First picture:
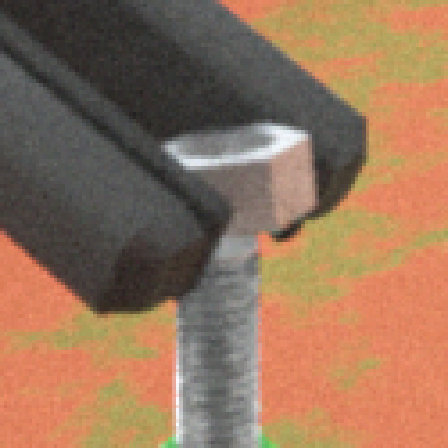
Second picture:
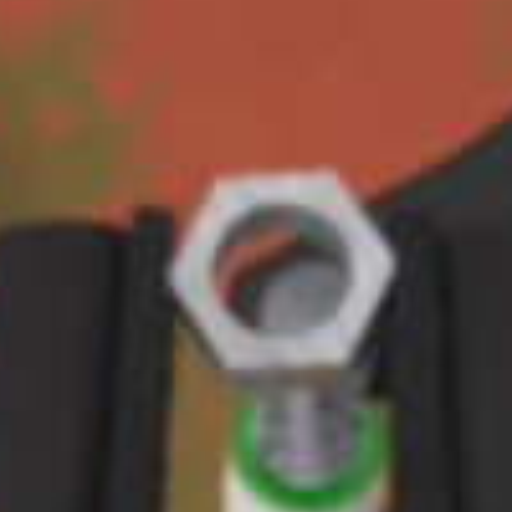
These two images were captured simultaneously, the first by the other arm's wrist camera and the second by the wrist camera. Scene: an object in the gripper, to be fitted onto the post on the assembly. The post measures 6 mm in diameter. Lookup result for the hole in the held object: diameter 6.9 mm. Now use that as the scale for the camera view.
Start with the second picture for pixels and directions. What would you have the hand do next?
Swing the object's rear end 9.6 deg farther from the camera, pivoting on its leading end. Shift the object 1.9 mm right. Then push it straight on.
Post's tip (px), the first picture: (217, 240)
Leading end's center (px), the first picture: (236, 218)
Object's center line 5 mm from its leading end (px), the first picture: (226, 146)
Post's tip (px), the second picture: (319, 312)
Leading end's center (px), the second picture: (281, 299)
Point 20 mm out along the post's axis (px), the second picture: (337, 118)
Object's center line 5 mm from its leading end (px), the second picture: (282, 270)
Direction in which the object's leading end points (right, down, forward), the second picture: [-0.03, 0.37, 0.93]
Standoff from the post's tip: 1.0 mm
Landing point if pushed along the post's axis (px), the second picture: (281, 307)
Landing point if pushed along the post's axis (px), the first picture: (236, 232)
